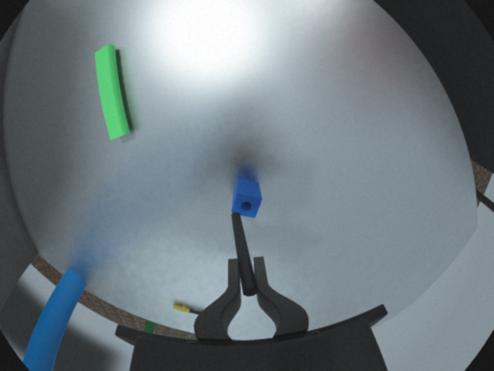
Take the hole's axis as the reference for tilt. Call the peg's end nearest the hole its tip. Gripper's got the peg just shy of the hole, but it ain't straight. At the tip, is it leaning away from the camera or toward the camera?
Away

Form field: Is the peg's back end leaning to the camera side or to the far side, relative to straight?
The back end leans 7.0° to the camera side.

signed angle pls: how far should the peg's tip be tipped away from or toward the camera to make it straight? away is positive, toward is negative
-7.0°

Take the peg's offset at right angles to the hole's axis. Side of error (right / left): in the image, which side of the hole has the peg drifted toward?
Left

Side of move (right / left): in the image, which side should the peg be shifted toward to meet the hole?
Right

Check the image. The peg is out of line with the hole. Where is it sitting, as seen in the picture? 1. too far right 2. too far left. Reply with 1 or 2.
2

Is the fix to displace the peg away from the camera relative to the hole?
No

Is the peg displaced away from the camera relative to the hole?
Yes

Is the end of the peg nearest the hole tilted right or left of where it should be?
left

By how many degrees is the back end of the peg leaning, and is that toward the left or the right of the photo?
6.4°, toward the right.

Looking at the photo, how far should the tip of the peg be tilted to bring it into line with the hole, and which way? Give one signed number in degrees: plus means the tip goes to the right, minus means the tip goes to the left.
6.4°
